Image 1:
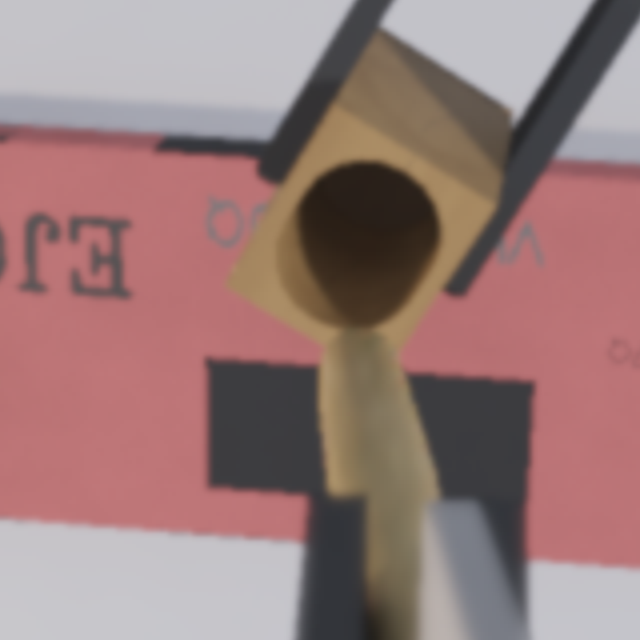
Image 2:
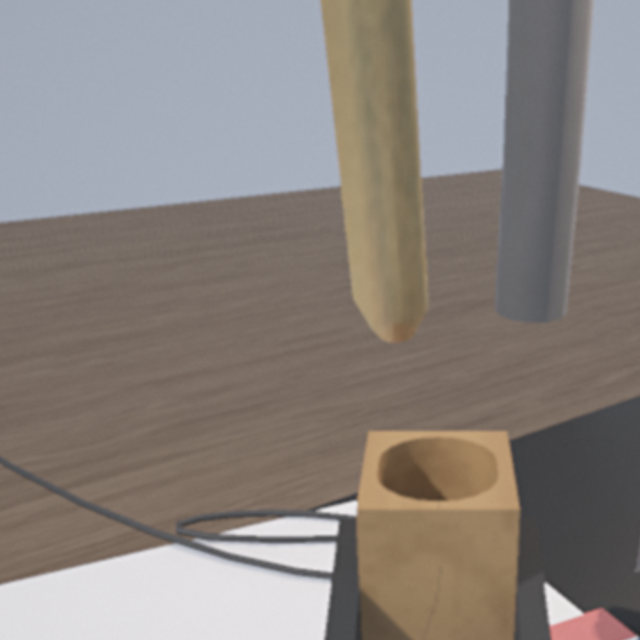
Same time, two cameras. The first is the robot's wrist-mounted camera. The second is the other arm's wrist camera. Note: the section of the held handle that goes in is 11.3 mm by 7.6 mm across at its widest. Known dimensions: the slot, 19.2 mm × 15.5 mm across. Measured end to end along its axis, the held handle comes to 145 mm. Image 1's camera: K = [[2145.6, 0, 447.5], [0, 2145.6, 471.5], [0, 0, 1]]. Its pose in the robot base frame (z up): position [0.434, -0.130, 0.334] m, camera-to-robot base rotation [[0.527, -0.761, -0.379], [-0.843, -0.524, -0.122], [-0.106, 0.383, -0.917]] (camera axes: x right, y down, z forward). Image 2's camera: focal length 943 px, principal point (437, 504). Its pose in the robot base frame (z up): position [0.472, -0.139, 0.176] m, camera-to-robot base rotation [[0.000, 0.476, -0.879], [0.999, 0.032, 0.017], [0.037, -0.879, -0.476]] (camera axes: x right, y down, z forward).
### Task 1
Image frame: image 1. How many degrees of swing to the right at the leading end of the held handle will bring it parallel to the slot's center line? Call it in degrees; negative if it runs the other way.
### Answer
5
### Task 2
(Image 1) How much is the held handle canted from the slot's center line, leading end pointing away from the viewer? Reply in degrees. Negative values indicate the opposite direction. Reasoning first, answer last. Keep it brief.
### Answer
Leading end at (357, 376)
50 mm back along its center line: (384, 507)
If it were straight, that would be at (282, 615)
The difference has a component of 126.3 px toward the viewer
At about 11.62 px/mm, that's 126.3 / 11.62 = 10.9 mm
Its back end leans asin(10.9 / 50) = 13° that way, so its leading end points away from the viewer
So: 13
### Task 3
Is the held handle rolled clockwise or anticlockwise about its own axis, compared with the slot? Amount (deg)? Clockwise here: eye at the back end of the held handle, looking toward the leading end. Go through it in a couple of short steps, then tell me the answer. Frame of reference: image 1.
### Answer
Across its leading end, its midline runs from (334, 376) to (381, 377)
Matched to the slot, that would run from (338, 365) to (377, 388)
So it's rolled about 30° anticlockwise
So: anticlockwise, 30 deg
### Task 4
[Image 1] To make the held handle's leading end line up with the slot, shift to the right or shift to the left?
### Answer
left
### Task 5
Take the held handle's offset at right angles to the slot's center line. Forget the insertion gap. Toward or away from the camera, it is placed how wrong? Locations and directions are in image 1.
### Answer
Too far away from the camera
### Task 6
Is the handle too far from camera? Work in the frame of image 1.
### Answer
Yes
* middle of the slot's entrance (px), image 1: (358, 246)
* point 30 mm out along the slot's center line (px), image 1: (320, 349)
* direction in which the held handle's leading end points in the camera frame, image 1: [-0.08, -0.24, 0.97]
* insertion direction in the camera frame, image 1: [0.08, -0.41, 0.91]
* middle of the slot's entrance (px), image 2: (437, 467)
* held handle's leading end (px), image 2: (392, 329)
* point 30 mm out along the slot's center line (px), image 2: (437, 231)
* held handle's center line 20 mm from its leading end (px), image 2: (380, 174)
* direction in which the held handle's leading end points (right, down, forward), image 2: [0.04, 0.75, 0.66]
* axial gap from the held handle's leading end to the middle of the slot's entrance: 16.6 mm
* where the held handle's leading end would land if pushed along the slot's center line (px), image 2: (395, 448)
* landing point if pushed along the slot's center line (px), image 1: (376, 318)
